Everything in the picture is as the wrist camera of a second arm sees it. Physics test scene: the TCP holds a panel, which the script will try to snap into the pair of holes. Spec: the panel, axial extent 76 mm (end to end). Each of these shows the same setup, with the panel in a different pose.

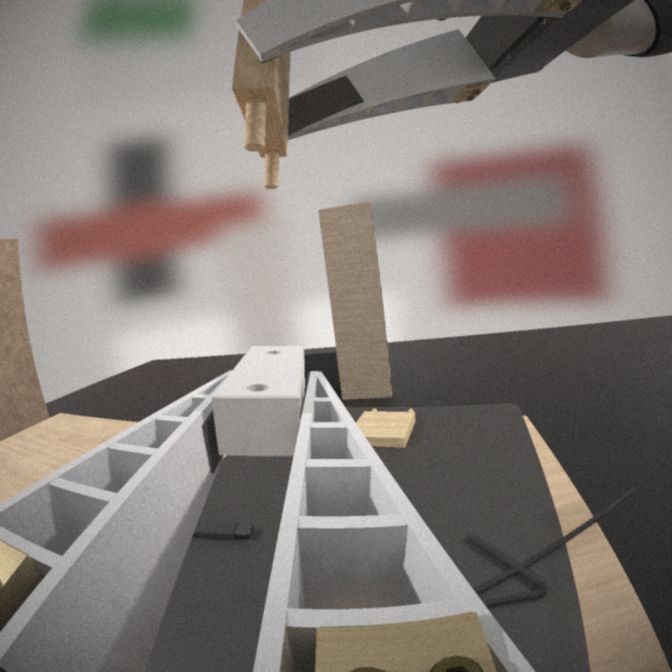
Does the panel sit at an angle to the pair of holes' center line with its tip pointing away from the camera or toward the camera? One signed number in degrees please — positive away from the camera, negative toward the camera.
0
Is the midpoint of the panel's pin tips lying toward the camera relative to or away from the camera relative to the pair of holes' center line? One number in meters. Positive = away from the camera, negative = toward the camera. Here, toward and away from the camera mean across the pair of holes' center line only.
0.0000
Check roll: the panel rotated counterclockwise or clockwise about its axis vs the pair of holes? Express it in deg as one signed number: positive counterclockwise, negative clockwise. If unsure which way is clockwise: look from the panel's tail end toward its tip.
0
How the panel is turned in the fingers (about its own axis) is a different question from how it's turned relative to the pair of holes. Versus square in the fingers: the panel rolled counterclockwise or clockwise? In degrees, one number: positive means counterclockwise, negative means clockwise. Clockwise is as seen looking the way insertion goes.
0
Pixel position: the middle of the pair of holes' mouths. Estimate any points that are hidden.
(266, 366)
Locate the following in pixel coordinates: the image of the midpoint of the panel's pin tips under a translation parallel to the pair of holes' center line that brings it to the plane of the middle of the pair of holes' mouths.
(266, 366)

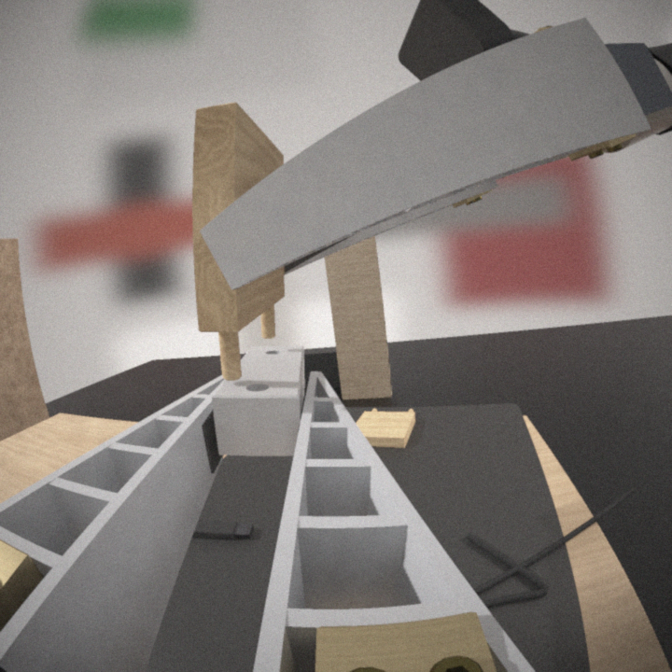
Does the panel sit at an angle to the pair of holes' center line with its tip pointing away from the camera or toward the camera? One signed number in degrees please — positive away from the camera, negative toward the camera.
5
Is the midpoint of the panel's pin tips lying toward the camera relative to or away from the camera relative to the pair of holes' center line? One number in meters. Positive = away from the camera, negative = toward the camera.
0.0046
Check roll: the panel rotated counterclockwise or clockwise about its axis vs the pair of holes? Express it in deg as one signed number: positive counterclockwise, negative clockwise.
-8
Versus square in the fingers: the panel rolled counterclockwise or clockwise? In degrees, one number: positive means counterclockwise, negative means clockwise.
-8
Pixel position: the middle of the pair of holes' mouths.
(266, 366)
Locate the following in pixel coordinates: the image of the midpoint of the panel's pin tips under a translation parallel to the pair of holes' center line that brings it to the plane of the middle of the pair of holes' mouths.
(254, 364)

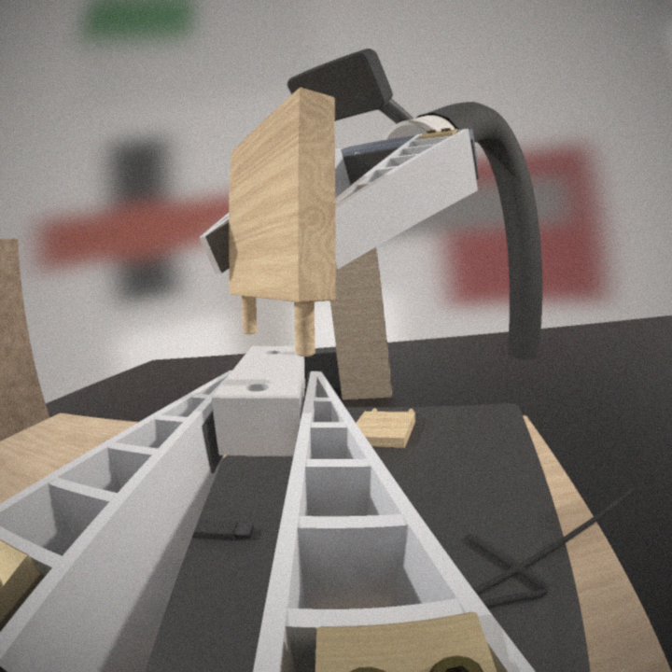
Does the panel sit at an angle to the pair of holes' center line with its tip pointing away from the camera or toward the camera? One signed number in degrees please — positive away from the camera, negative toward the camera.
0
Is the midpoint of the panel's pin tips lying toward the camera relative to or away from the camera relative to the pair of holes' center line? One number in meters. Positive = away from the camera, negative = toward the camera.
0.0017
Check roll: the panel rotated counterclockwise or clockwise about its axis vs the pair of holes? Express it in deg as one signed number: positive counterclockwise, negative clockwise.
31
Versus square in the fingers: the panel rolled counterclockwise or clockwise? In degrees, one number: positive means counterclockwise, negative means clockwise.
-23
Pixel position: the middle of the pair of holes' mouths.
(266, 366)
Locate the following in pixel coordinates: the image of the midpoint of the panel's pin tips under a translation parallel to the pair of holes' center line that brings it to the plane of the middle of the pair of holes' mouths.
(274, 365)

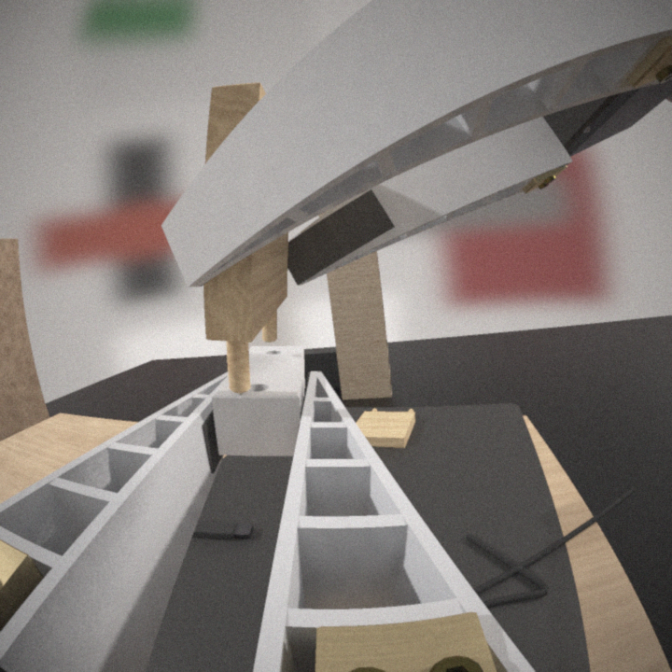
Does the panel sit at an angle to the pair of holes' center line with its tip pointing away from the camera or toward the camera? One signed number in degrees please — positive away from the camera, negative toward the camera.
7
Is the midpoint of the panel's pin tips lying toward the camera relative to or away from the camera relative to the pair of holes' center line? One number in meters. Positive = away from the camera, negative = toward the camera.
-0.0048
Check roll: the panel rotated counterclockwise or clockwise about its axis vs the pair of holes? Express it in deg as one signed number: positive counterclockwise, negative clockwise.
-4
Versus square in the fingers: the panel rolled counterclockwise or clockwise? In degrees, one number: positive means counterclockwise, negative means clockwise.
15
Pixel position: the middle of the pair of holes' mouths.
(266, 366)
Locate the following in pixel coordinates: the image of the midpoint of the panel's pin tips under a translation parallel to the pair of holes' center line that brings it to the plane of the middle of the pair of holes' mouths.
(258, 371)

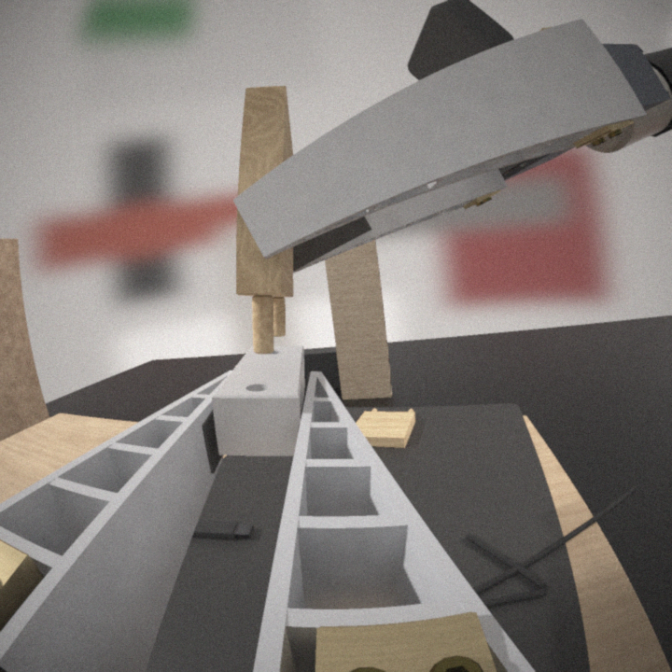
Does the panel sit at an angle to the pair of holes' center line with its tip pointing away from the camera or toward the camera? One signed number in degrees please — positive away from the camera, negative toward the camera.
-4
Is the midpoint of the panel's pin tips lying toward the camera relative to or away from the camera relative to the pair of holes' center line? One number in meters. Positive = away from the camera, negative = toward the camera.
-0.0007
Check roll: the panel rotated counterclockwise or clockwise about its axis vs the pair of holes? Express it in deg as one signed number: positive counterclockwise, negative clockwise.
0
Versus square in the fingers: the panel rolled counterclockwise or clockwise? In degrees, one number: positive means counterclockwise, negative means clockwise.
0
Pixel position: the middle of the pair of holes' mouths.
(266, 366)
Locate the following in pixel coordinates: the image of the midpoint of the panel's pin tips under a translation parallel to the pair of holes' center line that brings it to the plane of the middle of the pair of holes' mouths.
(273, 367)

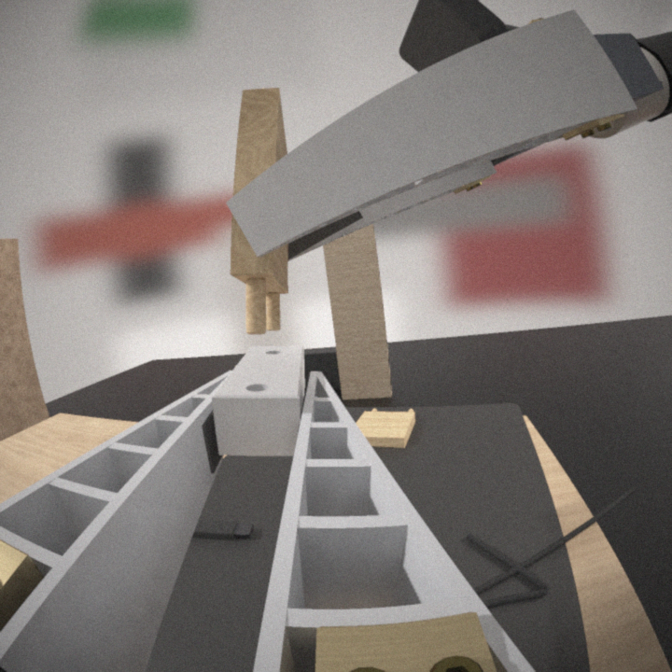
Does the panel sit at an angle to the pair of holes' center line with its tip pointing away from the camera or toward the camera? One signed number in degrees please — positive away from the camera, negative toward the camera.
-8
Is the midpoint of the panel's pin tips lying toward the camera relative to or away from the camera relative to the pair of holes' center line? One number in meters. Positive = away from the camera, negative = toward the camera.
0.0027
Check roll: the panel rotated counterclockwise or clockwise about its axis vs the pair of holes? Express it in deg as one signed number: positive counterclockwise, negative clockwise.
0
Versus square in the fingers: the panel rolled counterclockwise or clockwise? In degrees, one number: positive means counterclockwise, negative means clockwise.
0
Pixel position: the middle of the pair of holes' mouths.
(266, 366)
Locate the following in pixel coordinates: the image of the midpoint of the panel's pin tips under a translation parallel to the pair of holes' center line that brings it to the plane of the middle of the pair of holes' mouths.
(267, 364)

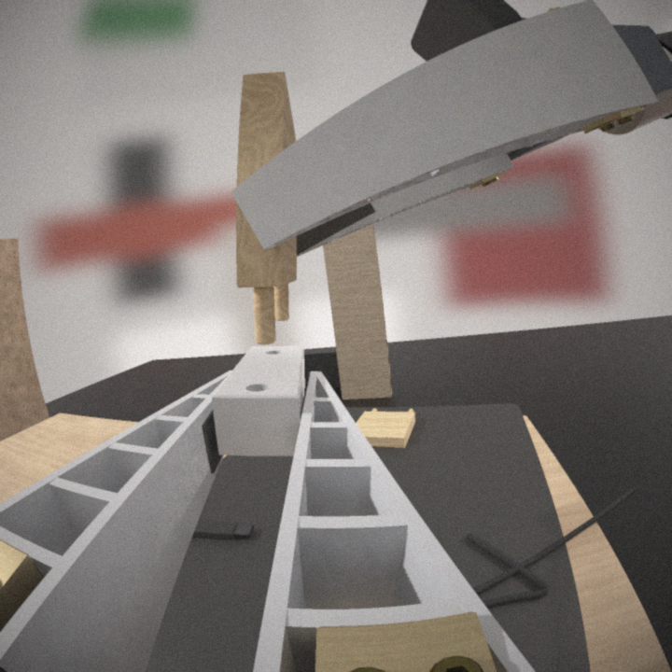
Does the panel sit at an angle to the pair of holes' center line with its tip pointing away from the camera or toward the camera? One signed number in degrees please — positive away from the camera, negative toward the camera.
1
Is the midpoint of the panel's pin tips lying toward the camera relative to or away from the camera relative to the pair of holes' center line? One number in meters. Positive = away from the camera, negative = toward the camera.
0.0011
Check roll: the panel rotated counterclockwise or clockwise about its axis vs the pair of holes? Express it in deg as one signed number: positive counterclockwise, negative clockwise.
-1
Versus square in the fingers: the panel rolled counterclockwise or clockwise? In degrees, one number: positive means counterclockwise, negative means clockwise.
0
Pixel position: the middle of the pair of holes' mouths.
(266, 366)
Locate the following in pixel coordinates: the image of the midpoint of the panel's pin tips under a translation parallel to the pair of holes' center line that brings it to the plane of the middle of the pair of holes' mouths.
(276, 365)

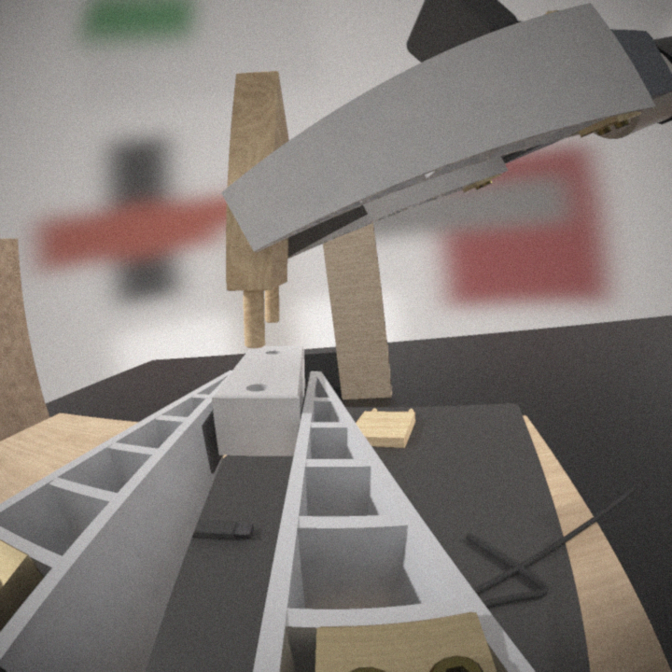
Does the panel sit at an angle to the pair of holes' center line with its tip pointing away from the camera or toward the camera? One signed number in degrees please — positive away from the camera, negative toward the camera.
1
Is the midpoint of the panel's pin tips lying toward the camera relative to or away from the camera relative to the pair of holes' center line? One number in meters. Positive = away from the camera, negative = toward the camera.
0.0001
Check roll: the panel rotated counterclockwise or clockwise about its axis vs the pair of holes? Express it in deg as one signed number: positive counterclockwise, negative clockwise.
0
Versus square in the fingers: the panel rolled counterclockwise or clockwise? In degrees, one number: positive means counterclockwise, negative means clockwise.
0
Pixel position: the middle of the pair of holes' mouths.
(266, 366)
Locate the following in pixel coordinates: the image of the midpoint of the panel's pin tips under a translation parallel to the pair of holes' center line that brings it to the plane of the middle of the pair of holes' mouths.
(266, 366)
